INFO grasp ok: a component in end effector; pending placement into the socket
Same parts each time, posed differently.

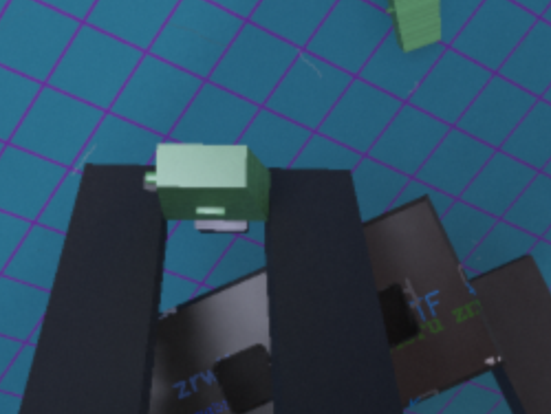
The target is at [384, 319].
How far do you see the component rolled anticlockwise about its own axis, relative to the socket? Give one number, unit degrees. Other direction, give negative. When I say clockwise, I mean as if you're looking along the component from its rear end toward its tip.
-26

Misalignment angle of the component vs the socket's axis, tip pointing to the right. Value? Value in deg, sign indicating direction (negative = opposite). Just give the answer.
2

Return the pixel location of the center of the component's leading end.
[224, 208]

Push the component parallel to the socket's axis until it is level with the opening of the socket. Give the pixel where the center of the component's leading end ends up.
[224, 209]

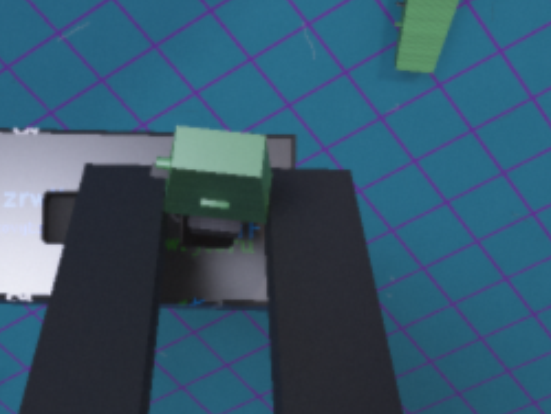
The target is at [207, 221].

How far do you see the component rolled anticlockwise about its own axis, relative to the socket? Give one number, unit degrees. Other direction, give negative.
-5

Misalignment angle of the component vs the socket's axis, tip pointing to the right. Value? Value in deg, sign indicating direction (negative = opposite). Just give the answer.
0

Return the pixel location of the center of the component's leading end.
[216, 211]

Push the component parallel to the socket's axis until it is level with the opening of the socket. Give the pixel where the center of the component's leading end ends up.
[216, 220]

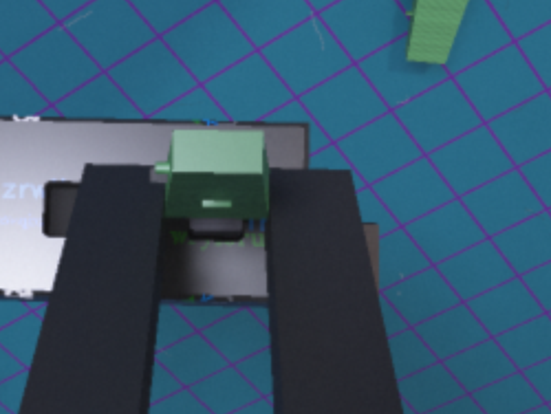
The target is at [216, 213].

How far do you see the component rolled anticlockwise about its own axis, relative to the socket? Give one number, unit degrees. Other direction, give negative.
0

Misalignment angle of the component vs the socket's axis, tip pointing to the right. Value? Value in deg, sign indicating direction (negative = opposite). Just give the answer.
0

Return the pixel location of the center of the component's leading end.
[216, 211]

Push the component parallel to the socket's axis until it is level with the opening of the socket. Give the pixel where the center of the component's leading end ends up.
[216, 213]

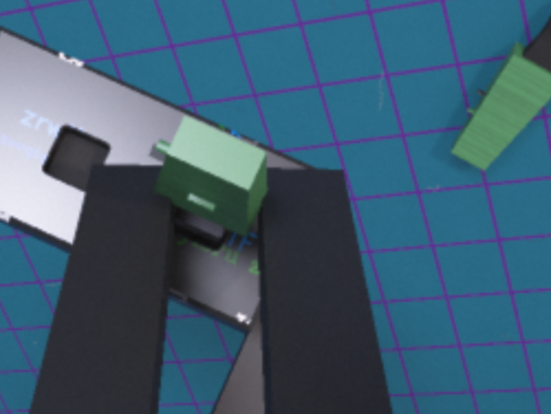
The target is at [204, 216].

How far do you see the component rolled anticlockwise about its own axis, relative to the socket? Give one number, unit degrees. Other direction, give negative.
0

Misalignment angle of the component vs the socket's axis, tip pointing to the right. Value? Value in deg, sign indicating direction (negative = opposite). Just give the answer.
0

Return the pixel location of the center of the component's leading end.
[206, 210]

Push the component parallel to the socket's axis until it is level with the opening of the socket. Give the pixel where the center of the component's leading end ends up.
[205, 216]

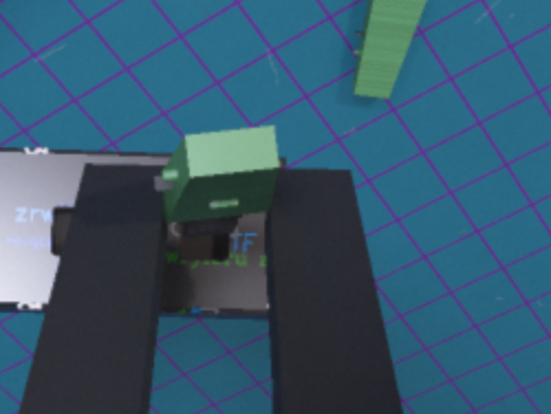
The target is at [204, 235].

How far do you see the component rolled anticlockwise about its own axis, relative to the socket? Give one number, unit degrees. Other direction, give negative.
8

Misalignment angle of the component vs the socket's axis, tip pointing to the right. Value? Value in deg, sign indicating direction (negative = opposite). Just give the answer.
0

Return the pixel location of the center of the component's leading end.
[206, 211]

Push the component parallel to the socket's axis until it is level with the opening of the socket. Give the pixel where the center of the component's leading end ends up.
[196, 234]

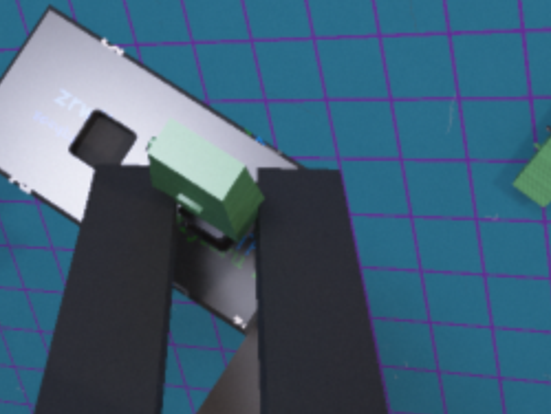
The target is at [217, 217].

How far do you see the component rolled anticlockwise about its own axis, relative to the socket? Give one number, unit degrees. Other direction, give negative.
0

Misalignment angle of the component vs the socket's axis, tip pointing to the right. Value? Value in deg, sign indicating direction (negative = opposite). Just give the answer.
0

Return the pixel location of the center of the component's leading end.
[214, 209]

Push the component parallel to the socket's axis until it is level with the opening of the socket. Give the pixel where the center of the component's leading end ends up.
[217, 217]

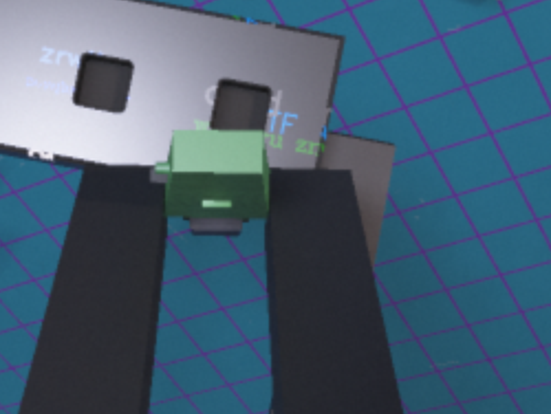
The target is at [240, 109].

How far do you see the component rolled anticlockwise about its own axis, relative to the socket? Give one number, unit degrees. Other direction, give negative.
10

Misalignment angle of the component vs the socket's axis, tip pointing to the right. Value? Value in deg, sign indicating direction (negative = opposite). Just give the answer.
-1

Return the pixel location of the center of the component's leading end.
[216, 211]

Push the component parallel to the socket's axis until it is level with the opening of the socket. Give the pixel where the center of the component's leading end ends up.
[217, 213]

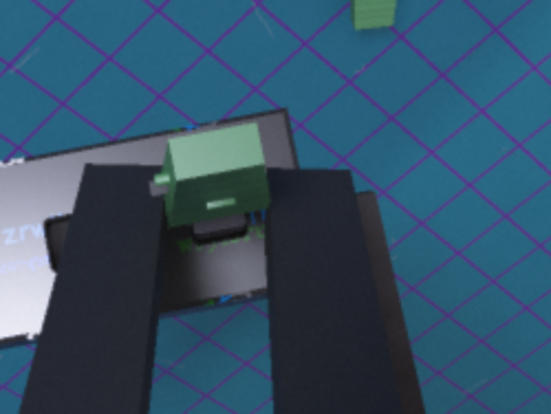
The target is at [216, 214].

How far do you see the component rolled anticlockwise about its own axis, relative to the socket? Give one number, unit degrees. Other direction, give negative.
0

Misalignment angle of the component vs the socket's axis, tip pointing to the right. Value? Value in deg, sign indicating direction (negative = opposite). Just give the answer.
0

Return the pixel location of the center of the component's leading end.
[215, 211]

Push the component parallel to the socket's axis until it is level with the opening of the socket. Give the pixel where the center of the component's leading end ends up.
[215, 214]
